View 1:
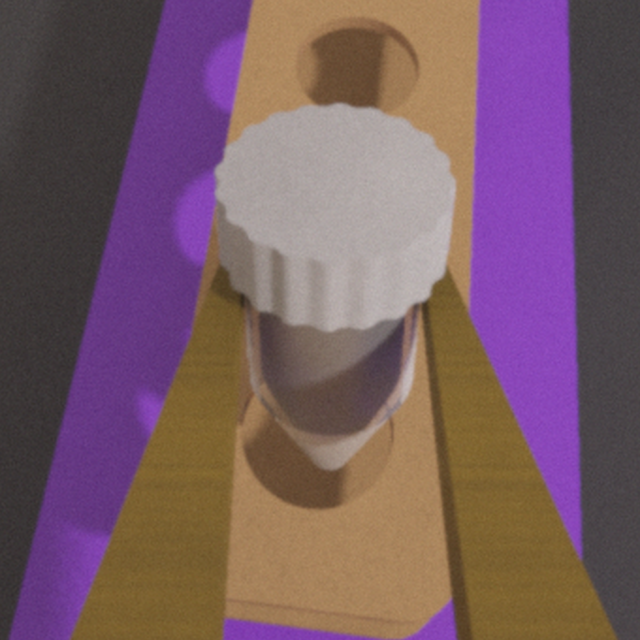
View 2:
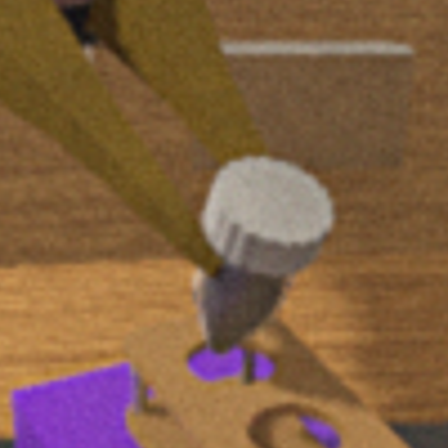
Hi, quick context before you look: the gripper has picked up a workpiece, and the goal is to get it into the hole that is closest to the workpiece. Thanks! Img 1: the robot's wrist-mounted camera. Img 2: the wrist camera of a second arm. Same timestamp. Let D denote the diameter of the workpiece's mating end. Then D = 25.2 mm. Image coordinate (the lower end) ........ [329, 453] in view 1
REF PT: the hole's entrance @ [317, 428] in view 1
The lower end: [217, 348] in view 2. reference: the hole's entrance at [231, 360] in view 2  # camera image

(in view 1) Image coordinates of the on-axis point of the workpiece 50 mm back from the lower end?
[333, 235]
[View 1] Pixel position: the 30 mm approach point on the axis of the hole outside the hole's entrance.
[321, 373]
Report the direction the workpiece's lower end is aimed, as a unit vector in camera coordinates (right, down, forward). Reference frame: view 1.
[0.00, 0.81, 0.59]
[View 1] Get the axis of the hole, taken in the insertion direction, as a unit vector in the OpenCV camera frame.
[-0.02, 0.54, 0.84]
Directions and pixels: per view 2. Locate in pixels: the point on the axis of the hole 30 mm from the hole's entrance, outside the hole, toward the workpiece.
[235, 270]
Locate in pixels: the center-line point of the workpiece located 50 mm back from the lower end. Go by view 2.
[263, 228]
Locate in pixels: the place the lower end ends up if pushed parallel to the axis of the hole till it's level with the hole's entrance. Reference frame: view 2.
[216, 354]
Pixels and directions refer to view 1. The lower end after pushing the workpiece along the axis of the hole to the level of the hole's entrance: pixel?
[328, 456]
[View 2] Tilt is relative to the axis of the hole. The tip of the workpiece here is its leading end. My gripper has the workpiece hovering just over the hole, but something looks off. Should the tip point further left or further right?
Further right.
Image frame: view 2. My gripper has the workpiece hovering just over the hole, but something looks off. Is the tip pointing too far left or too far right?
Too far left.
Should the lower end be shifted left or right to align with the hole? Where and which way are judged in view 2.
Right
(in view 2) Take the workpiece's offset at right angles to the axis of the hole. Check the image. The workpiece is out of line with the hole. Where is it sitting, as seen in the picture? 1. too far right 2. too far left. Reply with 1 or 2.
2
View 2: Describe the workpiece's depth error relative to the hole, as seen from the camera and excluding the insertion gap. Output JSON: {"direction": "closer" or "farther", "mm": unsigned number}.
{"direction": "farther", "mm": 2.6}
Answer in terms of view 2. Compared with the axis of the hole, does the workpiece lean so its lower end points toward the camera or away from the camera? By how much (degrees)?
Away, 16.7°
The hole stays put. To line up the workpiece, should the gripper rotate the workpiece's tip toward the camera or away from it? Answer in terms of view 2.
Rotate the tip 16.7° toward the camera.
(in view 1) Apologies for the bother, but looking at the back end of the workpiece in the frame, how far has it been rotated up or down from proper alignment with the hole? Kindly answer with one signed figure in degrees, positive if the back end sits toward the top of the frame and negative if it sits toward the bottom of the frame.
+20.7°
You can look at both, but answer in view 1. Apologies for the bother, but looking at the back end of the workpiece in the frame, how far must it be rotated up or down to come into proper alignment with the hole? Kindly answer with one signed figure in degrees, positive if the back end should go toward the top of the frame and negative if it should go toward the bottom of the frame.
-20.7°
